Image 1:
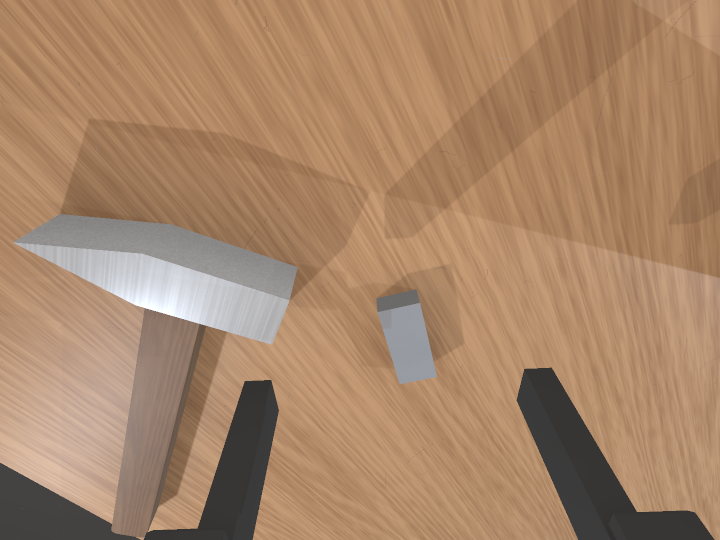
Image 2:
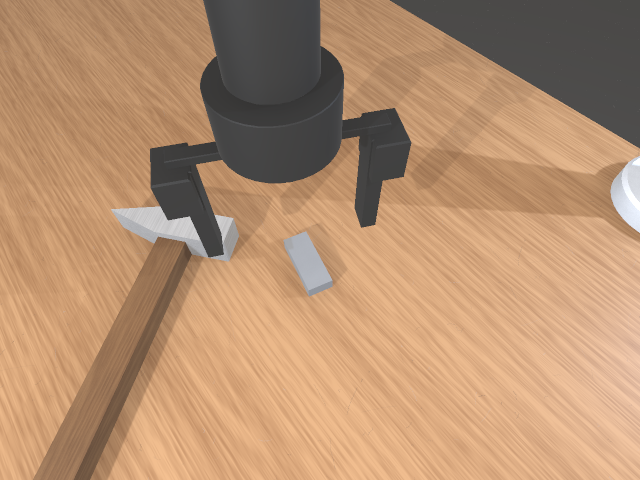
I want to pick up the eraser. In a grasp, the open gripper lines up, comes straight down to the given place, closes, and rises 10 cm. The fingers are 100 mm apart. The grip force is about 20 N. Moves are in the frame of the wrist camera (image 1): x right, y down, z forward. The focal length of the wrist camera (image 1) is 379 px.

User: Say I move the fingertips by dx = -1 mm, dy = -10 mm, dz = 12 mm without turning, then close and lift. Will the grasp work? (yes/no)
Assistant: no
